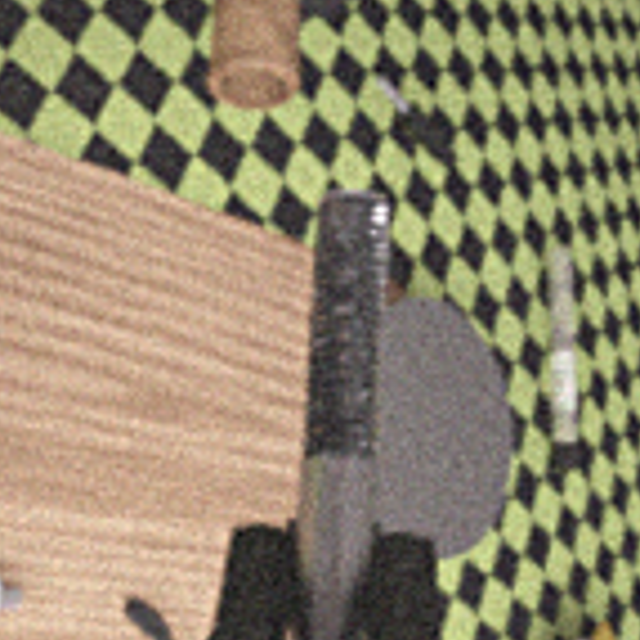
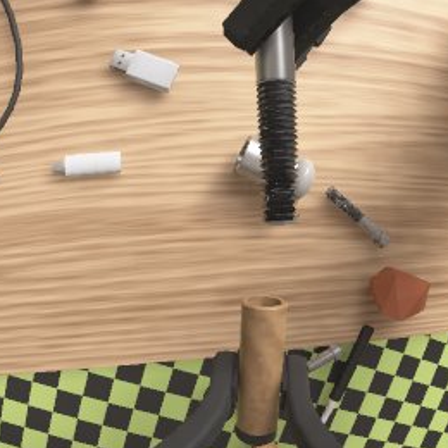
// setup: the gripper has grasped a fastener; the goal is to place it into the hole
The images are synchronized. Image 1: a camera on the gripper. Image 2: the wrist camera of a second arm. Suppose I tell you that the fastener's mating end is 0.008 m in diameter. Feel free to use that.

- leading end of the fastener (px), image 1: (353, 202)
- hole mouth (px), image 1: (253, 88)
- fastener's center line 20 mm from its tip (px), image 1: (343, 386)
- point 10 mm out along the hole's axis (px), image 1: (251, 160)
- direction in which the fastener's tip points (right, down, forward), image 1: [0.07, -0.99, 0.15]
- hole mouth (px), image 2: (264, 301)
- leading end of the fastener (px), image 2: (280, 223)
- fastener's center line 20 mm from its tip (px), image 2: (277, 122)
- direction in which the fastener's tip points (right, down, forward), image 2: [0.03, 0.97, 0.25]
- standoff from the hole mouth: 20.4 mm
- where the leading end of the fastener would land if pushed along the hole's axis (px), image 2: (274, 322)
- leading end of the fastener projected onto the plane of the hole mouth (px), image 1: (352, 45)
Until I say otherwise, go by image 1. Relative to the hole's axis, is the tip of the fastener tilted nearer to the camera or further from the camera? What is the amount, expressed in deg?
6.1° nearer
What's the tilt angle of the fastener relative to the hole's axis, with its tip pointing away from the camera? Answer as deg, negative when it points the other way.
-6.1
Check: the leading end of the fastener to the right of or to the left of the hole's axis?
right
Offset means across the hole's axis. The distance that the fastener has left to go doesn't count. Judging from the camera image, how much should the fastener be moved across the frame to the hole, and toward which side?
11.3 mm toward the left
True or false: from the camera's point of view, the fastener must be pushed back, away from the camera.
True
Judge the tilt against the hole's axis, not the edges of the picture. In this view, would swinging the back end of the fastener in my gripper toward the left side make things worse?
Yes
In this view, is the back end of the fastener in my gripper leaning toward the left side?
Yes
